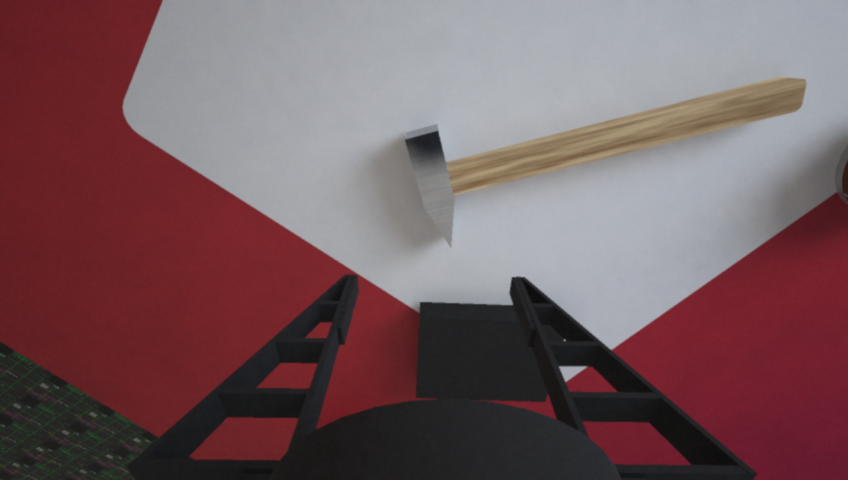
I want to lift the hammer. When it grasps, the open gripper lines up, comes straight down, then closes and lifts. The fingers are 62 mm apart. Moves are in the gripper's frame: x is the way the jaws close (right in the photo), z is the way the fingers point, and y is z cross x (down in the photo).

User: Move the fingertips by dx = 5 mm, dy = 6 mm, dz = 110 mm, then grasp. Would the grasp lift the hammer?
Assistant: Yes

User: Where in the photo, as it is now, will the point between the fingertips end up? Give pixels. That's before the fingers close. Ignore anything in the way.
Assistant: (438, 197)

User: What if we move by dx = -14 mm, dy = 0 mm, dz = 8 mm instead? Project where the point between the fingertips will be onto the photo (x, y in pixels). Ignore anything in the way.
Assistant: (401, 272)

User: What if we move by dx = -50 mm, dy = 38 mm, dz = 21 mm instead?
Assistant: (333, 321)

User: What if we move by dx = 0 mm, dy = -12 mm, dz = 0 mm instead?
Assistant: (435, 258)

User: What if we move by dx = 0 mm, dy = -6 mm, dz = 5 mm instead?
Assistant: (434, 264)

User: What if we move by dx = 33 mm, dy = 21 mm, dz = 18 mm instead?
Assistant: (500, 299)

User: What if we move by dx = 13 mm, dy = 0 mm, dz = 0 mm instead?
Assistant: (465, 284)

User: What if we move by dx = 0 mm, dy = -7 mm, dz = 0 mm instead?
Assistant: (434, 270)

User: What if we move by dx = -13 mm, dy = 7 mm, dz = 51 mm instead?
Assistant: (408, 240)
